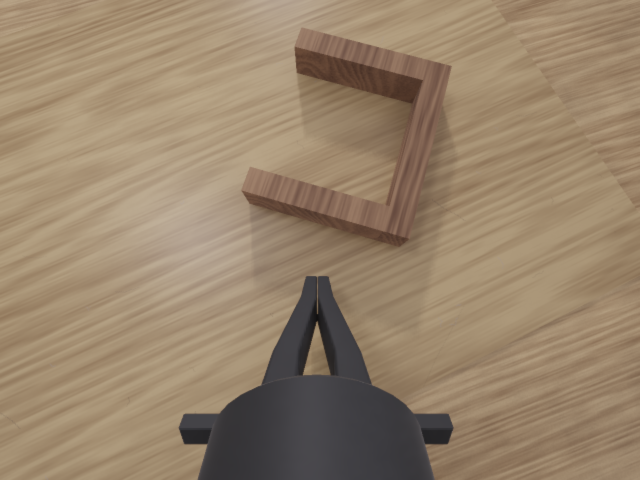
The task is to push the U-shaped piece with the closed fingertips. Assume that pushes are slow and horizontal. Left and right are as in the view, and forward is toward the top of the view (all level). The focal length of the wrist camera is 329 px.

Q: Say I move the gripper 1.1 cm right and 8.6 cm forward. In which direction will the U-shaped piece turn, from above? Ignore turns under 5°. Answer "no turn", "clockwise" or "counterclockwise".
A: clockwise

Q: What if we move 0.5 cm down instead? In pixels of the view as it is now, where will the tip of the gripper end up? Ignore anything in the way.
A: [317, 290]

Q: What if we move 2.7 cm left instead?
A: [269, 289]
